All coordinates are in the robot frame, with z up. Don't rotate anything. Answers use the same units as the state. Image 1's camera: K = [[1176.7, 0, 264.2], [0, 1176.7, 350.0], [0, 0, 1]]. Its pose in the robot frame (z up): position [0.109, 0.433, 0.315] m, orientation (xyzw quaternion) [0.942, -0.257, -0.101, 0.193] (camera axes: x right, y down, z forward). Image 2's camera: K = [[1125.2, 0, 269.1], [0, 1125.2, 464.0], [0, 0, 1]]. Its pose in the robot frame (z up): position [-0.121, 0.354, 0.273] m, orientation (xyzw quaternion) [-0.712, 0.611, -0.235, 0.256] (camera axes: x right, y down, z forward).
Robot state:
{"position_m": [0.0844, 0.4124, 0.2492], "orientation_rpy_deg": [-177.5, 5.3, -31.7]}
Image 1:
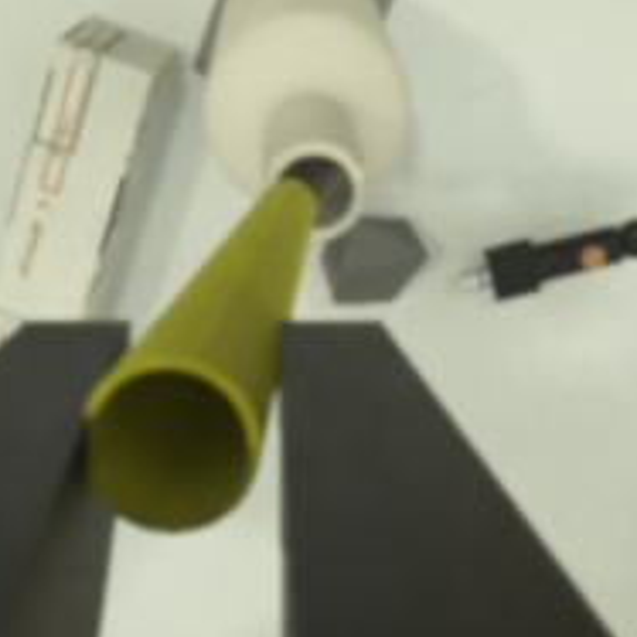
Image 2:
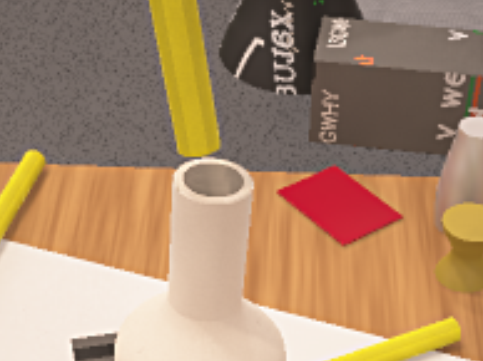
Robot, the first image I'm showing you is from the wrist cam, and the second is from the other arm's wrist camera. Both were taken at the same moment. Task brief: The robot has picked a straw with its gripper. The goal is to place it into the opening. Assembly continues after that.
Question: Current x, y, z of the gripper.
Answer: [0.0844, 0.4124, 0.2492]

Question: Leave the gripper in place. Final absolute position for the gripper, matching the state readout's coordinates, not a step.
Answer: [0.0844, 0.4124, 0.2492]

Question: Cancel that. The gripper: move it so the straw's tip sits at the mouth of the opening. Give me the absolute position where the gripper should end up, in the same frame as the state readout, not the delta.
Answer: [0.0872, 0.4102, 0.2400]
